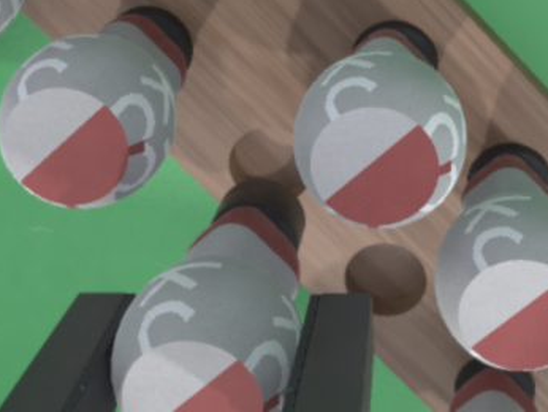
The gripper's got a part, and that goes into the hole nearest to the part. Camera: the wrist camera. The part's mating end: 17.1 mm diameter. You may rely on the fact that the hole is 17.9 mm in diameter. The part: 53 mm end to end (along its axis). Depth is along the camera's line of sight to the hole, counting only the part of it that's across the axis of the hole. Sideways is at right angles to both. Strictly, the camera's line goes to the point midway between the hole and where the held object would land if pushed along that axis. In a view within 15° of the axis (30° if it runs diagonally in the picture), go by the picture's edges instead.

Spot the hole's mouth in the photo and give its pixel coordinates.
[270, 166]
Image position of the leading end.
[262, 216]
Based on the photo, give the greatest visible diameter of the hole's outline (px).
85
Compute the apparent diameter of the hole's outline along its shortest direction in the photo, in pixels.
76
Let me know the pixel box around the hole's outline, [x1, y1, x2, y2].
[229, 127, 312, 204]
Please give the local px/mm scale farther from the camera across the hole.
4.3
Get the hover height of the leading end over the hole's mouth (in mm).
17.5
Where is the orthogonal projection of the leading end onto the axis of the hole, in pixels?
[254, 208]
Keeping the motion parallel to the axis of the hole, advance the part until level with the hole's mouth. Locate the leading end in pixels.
[278, 174]
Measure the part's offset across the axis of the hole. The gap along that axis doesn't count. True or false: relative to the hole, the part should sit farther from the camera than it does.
False
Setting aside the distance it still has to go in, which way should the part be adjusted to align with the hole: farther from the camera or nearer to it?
Nearer
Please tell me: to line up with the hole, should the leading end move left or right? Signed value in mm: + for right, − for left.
-2.1
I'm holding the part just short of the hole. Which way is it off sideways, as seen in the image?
Right.
